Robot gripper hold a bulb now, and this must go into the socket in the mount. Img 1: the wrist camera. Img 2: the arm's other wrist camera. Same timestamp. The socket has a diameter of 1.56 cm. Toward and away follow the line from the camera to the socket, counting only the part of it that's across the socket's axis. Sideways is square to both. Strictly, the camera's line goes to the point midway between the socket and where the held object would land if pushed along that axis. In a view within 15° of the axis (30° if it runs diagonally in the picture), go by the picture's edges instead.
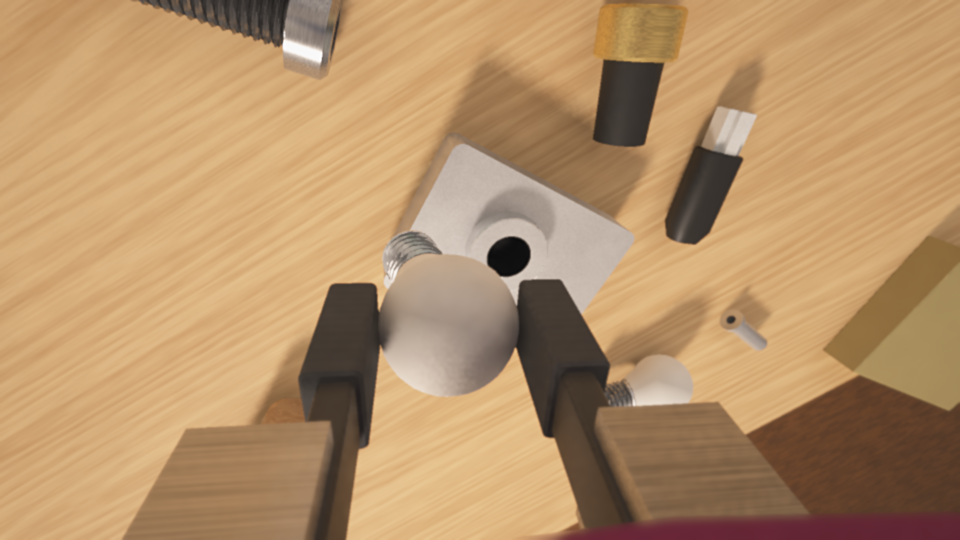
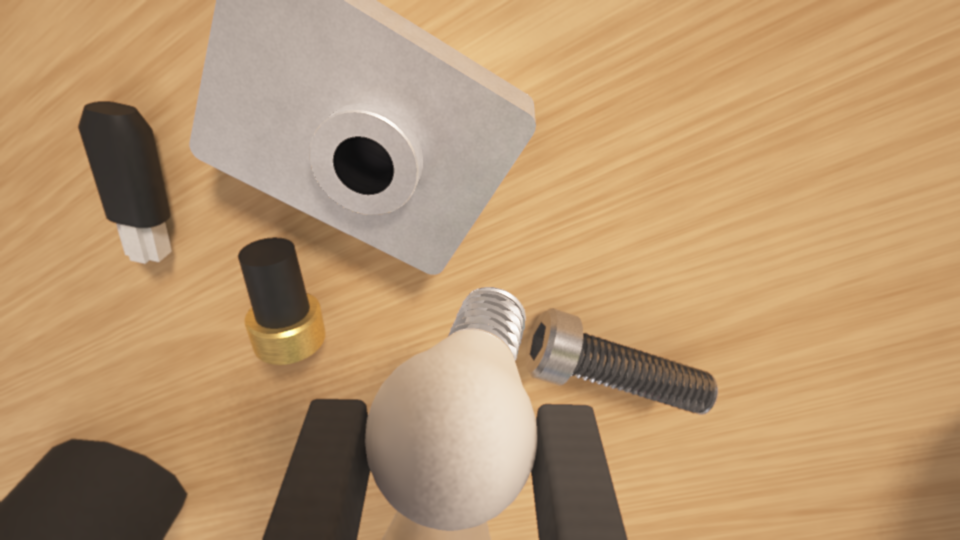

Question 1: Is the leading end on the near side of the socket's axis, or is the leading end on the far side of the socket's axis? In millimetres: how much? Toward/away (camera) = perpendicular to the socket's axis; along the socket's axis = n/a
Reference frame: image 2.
6 mm to the far side

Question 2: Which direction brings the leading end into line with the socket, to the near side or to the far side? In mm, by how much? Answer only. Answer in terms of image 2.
6 mm to the near side
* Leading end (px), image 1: (409, 254)
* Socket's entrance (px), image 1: (508, 257)
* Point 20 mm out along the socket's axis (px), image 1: (527, 287)
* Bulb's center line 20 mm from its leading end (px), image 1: (433, 296)
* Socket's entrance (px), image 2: (363, 166)
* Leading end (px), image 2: (494, 311)
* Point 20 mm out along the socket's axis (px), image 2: (336, 203)
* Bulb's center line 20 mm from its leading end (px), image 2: (469, 383)
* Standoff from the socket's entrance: 30 mm
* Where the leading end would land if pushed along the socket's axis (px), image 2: (499, 238)
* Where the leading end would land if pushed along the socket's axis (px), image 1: (401, 211)
